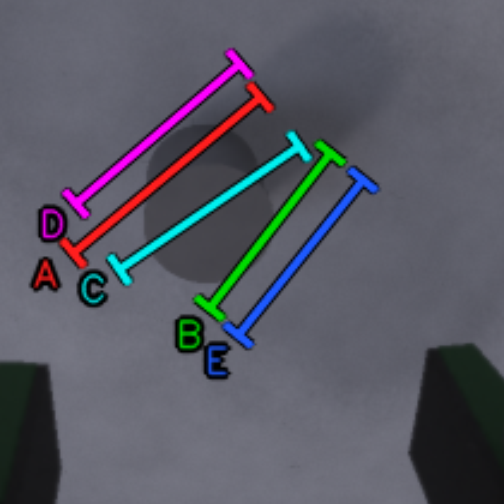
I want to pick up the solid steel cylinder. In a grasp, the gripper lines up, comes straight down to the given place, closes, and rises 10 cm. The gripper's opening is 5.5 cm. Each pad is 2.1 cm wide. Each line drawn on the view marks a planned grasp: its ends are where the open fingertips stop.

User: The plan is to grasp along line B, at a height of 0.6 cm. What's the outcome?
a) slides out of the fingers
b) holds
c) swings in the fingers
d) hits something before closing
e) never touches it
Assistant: a
